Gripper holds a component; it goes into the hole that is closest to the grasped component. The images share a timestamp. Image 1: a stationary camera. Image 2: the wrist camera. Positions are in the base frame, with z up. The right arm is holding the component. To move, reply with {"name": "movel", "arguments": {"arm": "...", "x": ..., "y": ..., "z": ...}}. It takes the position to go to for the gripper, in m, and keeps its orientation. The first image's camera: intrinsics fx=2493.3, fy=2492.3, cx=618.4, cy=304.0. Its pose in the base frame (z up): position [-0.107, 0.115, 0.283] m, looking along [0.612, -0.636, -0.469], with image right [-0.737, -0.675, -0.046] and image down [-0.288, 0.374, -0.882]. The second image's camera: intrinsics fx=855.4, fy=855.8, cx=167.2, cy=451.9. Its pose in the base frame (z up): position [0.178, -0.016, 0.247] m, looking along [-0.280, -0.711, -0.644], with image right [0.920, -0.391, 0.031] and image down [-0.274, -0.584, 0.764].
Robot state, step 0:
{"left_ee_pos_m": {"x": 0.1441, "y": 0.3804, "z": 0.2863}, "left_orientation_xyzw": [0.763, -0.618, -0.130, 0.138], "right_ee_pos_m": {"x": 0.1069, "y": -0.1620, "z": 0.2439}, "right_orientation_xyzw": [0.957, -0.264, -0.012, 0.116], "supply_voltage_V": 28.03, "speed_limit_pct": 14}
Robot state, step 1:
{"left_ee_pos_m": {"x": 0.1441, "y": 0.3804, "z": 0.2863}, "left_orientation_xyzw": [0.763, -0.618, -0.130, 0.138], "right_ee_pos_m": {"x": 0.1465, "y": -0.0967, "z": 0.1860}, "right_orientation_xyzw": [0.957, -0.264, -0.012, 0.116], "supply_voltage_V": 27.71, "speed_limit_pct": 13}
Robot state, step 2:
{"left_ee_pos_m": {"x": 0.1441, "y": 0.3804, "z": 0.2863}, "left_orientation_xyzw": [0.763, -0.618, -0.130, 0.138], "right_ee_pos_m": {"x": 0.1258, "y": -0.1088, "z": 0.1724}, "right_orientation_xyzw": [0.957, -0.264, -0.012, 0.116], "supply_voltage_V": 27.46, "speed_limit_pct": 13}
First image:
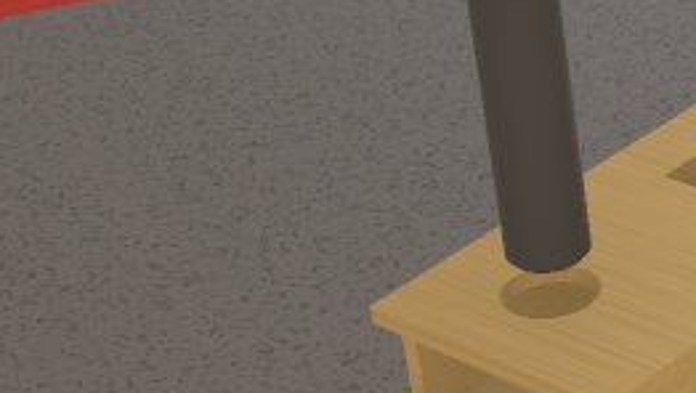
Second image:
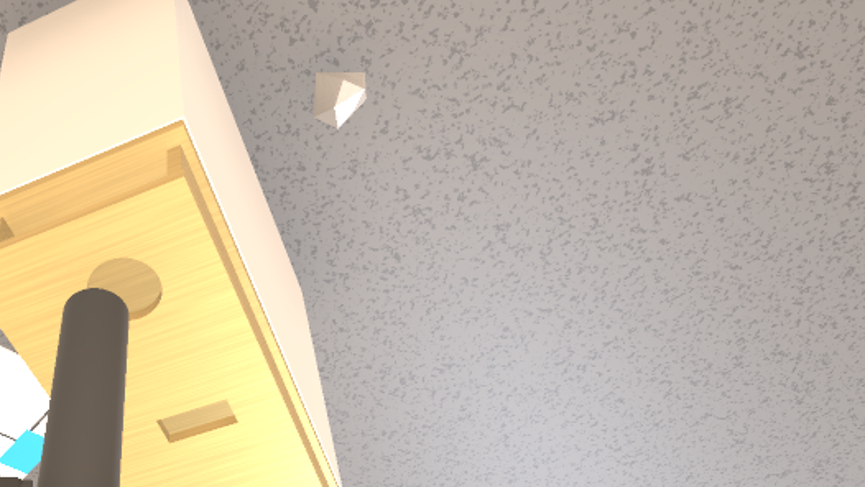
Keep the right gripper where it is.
{"name": "movel", "arguments": {"arm": "right", "x": 0.1258, "y": -0.1088, "z": 0.1724}}
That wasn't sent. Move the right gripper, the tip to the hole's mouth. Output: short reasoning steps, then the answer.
Now at {"x": 0.1258, "y": -0.1088, "z": 0.1724}
Move by {"x": 0.0042, "y": -0.0039, "z": -0.0092}
x: 0.1258 + 0.0042 = 0.1300
y: -0.1088 - 0.0039 = -0.1127
z: 0.1724 - 0.0092 = 0.1632
Final answer: {"name": "movel", "arguments": {"arm": "right", "x": 0.1300, "y": -0.1127, "z": 0.1632}}
